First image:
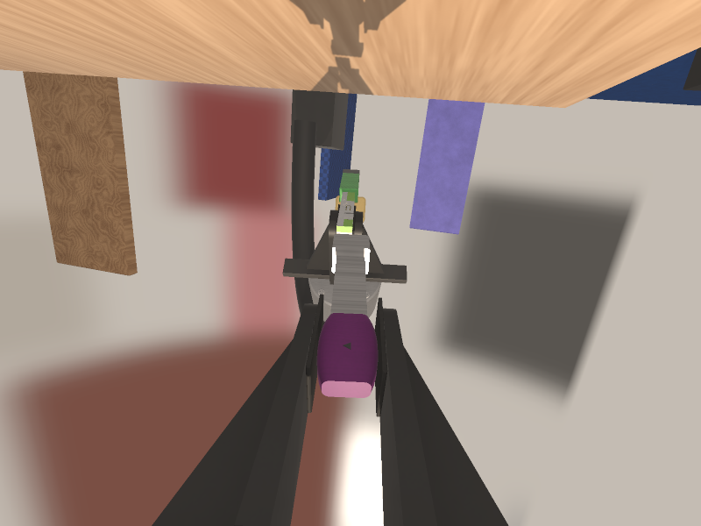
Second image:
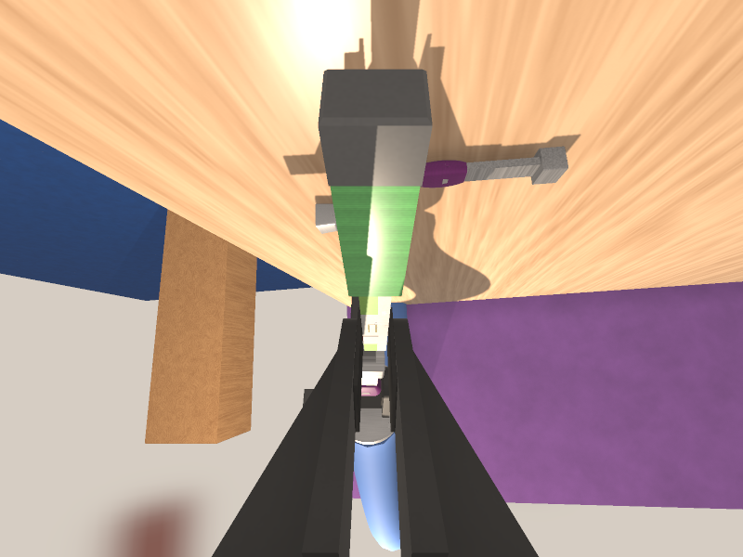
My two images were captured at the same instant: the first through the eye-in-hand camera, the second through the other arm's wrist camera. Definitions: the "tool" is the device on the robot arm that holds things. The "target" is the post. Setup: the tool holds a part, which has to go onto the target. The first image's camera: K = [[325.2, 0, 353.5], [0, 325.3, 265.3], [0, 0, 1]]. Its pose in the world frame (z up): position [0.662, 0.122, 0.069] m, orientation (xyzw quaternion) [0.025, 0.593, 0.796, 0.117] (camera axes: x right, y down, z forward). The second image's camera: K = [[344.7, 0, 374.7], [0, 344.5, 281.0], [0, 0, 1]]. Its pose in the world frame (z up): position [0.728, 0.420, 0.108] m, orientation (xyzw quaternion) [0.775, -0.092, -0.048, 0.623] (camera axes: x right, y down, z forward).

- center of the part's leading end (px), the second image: x=365, y=355
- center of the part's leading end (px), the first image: x=351, y=246
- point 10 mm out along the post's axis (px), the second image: x=375, y=351
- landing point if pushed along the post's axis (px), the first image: x=352, y=231
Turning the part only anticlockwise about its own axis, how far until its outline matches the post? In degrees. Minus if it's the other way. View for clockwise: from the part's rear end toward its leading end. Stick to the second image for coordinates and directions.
0
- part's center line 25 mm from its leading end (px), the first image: x=350, y=275
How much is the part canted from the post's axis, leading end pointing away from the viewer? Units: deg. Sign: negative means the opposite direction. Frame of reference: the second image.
1
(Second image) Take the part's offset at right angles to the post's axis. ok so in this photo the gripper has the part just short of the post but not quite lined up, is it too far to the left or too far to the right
too far to the left
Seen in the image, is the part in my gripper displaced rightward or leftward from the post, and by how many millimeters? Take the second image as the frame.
Leftward, 4.1 mm
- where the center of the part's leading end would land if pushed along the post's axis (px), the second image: x=364, y=344
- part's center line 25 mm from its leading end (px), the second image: x=365, y=369
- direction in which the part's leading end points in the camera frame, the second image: [0.02, -0.47, -0.88]
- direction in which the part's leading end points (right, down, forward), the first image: [0.01, -0.54, 0.84]
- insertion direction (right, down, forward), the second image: [0.00, -0.45, -0.89]
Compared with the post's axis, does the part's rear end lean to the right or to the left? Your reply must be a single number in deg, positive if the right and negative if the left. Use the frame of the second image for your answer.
-1
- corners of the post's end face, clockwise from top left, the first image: x=336, y=225, x=352, y=226, x=351, y=236, x=336, y=235
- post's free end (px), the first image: x=344, y=231
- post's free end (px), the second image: x=375, y=344
